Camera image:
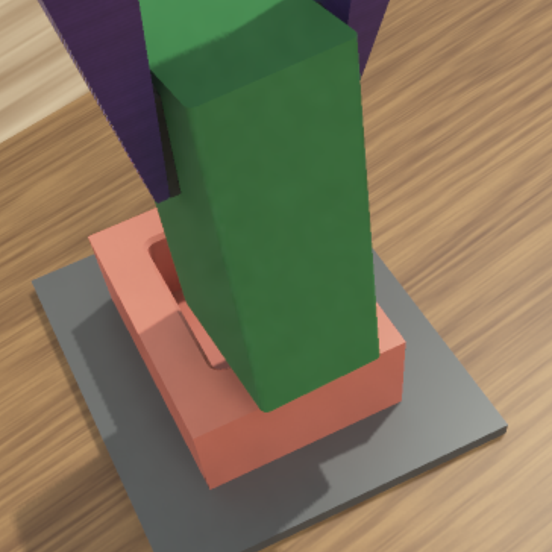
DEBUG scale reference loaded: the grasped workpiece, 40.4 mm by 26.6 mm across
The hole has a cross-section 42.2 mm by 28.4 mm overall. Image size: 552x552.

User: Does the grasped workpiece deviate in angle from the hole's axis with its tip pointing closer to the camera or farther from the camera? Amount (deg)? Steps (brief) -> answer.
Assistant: If it were straight, the grasped workpiece would be seen about 40° from end-on
It's seen about 47° from end-on
Its back end leans 47 - 40 = 7° farther from the camera, so its tip points closer to the camera
Answer: 7 degrees closer

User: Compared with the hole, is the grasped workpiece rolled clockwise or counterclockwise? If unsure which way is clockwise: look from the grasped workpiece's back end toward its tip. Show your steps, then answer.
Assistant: Across its tip, its midline runs from (220, 353) to (333, 299)
Matched to the hole, that would run from (220, 352) to (334, 301)
So it's rolled about 2° counterclockwise
Answer: counterclockwise

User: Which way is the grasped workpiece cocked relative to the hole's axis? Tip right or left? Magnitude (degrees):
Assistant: 2 degrees right

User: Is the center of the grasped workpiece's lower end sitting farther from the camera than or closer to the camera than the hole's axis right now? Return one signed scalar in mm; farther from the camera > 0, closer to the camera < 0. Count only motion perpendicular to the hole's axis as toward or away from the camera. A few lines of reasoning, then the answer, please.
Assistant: Tip at (277, 326), hole at (235, 278)
Gap along the axis ≈ 3.8 mm
Pushed straight in, it lands at (279, 338)
Its miss has a component of 66.2 px closer to the camera
Scale that way ≈ 3.51 px/mm
Offset = 66.2 / 3.51 = 18.9 mm
Answer: -18.9

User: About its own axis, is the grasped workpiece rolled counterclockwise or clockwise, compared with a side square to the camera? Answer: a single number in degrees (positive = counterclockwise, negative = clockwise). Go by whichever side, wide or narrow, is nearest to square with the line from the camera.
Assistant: 19
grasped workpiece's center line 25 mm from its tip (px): (257, 226)
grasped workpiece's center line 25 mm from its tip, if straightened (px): (265, 237)
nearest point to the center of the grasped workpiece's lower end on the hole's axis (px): (233, 266)
